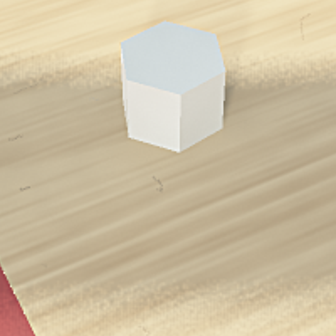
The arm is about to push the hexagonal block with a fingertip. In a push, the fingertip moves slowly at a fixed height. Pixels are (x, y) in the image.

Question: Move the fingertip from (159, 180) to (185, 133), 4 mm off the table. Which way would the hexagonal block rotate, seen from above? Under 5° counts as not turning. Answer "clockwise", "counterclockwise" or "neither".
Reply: counterclockwise

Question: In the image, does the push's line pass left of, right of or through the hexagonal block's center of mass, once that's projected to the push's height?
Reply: Right of it

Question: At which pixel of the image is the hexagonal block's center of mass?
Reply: (172, 86)

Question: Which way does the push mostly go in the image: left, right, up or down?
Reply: up
